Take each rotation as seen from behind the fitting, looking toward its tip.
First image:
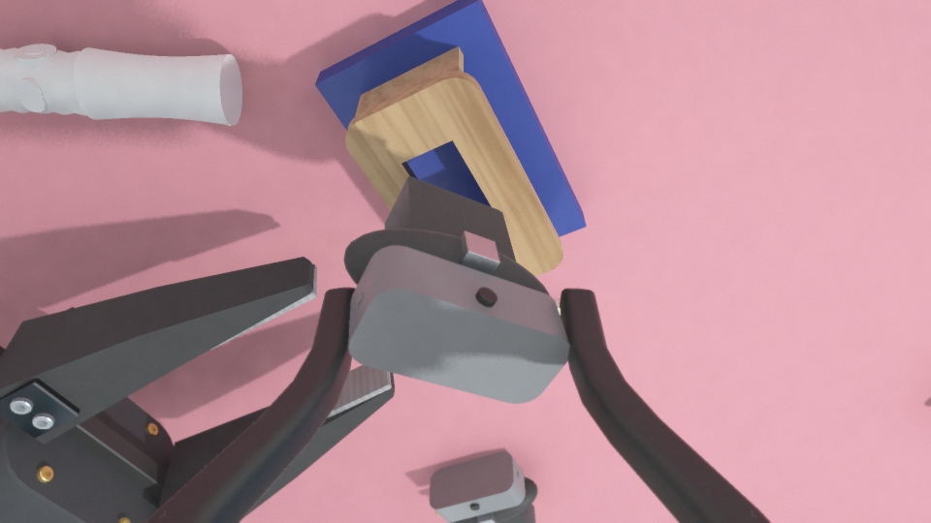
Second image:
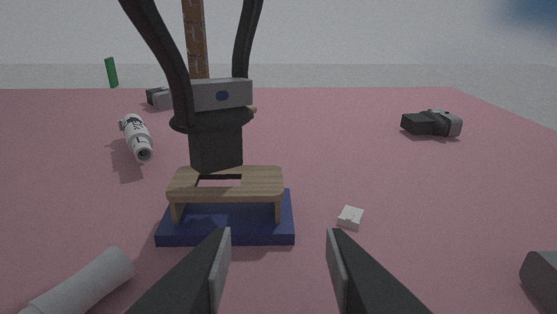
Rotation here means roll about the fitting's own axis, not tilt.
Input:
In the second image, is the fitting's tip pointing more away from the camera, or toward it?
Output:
away

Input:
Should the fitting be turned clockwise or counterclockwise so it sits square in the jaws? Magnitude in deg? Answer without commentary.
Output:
counterclockwise, 26.4 degrees
